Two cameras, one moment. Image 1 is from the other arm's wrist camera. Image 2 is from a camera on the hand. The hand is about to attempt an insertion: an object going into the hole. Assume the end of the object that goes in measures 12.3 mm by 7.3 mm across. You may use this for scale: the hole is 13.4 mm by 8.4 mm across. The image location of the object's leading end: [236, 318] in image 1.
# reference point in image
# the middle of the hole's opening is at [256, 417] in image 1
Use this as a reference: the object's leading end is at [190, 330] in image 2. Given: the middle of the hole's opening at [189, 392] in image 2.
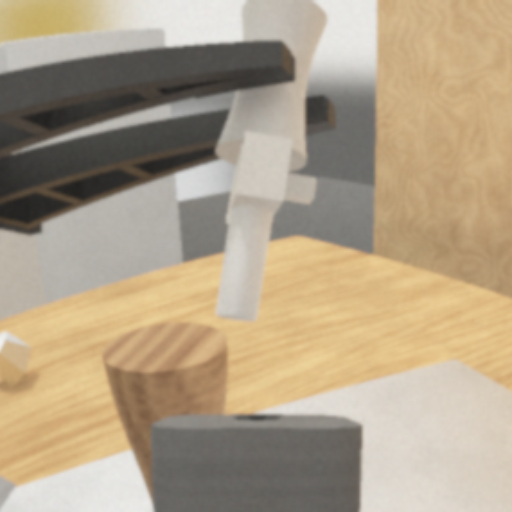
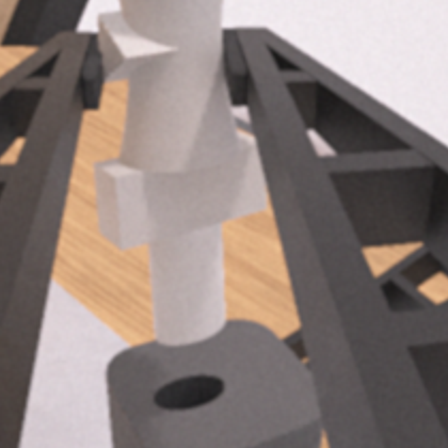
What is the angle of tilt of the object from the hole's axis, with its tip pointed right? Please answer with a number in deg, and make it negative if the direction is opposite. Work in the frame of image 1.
-8
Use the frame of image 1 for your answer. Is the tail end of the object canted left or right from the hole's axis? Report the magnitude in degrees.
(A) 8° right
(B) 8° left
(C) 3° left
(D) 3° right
A
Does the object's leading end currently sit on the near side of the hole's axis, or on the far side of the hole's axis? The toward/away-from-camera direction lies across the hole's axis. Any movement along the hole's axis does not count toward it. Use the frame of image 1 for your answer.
far side
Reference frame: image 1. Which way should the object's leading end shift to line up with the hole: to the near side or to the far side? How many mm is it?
near side, 2 mm
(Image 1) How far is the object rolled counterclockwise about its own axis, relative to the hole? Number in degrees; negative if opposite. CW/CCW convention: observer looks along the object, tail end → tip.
+6
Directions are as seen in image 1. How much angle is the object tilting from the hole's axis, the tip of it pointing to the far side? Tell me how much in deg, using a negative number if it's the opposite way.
+1
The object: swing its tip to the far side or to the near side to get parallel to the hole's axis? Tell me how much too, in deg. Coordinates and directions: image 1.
near side, 1°
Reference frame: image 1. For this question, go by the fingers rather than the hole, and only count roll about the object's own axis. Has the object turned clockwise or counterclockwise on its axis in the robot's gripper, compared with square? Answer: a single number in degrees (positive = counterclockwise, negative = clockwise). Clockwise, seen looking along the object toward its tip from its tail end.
+29
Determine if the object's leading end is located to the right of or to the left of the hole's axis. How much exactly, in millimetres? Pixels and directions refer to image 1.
left, 4 mm
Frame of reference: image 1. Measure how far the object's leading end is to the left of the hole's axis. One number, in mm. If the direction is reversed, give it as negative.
+4
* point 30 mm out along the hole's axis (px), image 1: [256, 249]
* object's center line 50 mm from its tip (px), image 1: [276, 64]
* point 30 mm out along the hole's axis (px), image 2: [188, 255]
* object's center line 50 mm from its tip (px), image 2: [173, 20]
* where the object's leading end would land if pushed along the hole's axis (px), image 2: [190, 407]
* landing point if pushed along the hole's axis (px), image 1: [236, 417]
